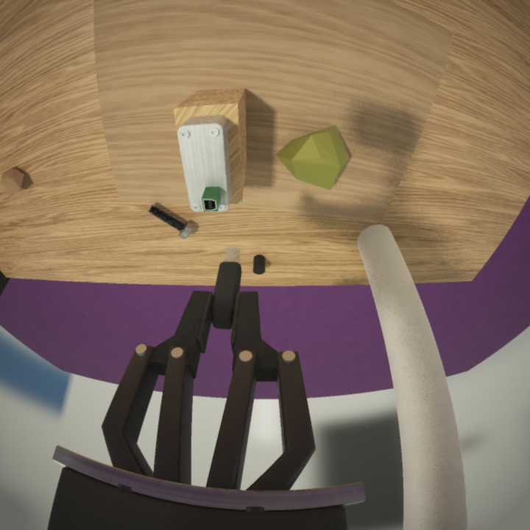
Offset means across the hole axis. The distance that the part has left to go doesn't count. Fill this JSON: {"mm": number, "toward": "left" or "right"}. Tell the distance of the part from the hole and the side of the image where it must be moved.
{"mm": 20, "toward": "left"}
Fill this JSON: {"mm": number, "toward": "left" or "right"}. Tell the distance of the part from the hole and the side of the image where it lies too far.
{"mm": 20, "toward": "right"}
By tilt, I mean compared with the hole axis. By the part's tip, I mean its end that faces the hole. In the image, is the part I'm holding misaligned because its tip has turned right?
Yes
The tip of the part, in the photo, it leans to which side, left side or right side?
right
